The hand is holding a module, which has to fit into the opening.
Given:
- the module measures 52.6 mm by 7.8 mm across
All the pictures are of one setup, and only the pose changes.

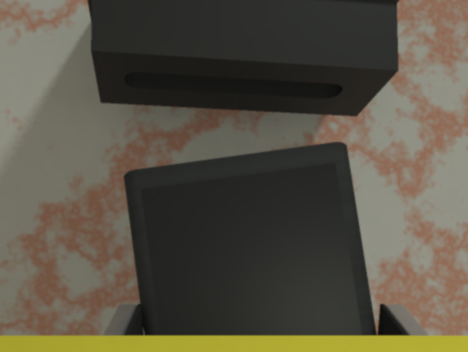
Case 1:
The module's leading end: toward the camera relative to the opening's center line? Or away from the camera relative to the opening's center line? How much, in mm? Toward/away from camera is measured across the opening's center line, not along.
4.4 mm toward

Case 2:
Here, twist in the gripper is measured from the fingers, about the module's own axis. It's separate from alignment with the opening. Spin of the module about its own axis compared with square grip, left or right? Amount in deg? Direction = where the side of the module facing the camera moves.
0 degrees

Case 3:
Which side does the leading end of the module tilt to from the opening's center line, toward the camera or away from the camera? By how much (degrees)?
1 degree toward

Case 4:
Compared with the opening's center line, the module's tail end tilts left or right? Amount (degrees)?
8 degrees right

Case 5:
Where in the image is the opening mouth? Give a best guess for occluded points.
(235, 86)

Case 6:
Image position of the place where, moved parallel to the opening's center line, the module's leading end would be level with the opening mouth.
(234, 77)

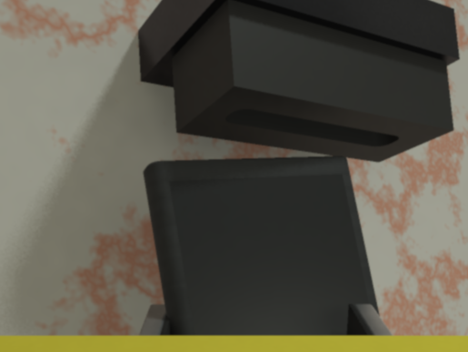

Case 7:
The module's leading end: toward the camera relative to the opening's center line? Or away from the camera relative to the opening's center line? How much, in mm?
13.1 mm toward

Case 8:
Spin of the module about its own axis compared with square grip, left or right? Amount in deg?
22 degrees right

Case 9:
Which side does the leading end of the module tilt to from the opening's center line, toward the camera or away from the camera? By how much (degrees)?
1 degree away

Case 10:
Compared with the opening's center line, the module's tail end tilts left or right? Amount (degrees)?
6 degrees right

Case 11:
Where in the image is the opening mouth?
(318, 129)

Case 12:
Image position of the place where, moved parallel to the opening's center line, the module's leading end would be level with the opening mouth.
(247, 117)

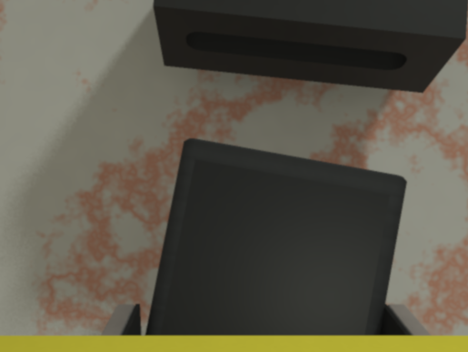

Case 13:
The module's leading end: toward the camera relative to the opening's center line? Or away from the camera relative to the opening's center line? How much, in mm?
2.9 mm toward

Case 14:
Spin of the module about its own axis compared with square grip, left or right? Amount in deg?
2 degrees left

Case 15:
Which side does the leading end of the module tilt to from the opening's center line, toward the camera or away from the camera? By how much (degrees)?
2 degrees toward

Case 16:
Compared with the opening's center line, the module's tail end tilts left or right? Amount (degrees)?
5 degrees left

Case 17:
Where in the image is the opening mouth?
(295, 51)

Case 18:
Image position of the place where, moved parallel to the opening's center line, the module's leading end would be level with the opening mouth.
(305, 45)

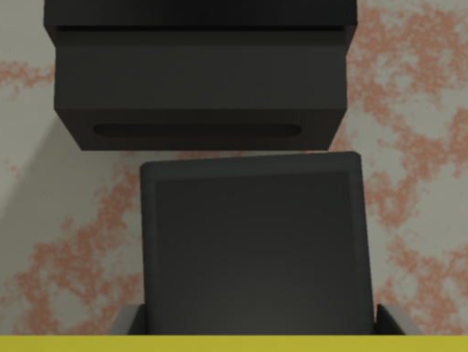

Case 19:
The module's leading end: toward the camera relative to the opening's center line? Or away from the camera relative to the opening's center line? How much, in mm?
11.1 mm toward

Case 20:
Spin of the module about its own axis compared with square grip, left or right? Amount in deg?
0 degrees

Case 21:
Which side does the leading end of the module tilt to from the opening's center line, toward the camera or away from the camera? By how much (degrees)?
0 degrees

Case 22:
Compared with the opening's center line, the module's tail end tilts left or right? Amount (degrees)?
3 degrees right

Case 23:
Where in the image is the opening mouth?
(197, 130)

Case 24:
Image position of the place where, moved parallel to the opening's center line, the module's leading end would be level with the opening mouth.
(249, 112)

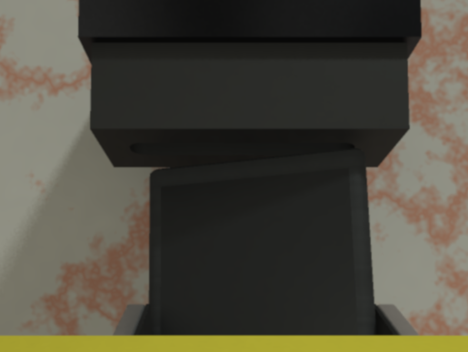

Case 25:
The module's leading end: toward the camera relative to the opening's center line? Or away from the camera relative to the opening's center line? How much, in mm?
1.8 mm away

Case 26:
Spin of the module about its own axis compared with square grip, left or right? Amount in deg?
13 degrees left

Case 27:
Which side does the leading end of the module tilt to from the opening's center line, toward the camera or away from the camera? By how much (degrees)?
5 degrees away

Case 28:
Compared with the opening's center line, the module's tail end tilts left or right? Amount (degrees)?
1 degree right

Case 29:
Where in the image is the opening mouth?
(242, 148)

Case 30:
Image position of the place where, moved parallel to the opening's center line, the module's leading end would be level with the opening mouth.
(254, 151)

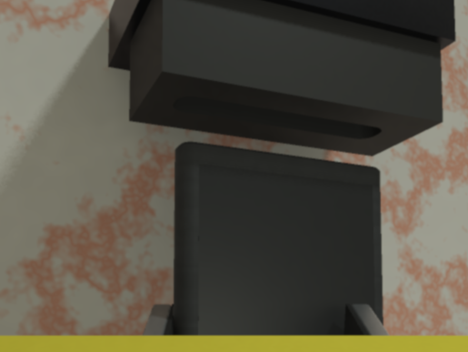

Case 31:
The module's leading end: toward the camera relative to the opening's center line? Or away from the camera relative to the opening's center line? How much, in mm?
0.2 mm away

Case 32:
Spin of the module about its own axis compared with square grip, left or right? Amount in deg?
22 degrees right

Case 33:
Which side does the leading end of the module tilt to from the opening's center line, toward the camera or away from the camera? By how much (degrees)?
0 degrees

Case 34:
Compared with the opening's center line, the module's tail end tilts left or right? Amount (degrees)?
0 degrees

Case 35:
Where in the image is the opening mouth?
(282, 119)

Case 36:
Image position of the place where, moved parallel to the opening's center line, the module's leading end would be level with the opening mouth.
(282, 120)

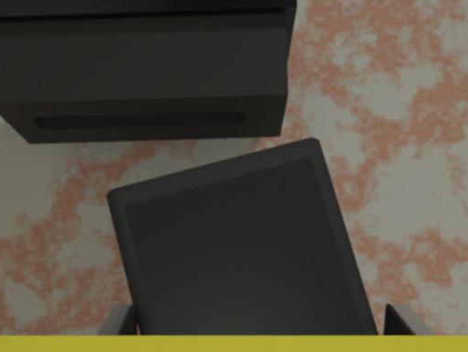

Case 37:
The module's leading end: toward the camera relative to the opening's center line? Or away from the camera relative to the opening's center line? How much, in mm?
8.1 mm toward

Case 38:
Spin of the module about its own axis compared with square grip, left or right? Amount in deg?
0 degrees

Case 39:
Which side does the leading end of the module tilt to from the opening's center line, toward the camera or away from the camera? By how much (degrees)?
5 degrees away

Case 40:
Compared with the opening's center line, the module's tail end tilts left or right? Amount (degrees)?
13 degrees right

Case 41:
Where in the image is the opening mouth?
(140, 120)

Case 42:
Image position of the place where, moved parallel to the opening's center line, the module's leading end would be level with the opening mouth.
(211, 108)

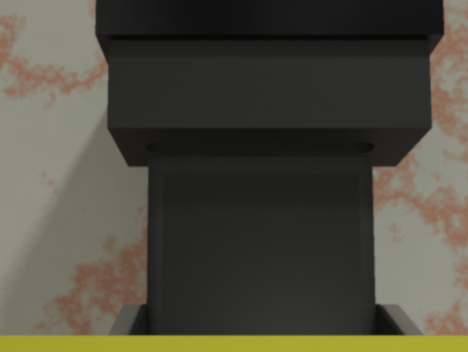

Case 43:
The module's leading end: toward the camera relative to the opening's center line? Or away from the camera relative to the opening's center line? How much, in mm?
0.0 mm

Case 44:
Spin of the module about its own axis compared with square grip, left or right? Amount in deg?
0 degrees

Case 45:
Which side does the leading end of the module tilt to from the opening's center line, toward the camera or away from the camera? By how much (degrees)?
0 degrees

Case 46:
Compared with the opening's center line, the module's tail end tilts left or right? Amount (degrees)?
0 degrees

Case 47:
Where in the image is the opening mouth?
(259, 148)

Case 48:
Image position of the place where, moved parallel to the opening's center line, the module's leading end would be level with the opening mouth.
(259, 148)
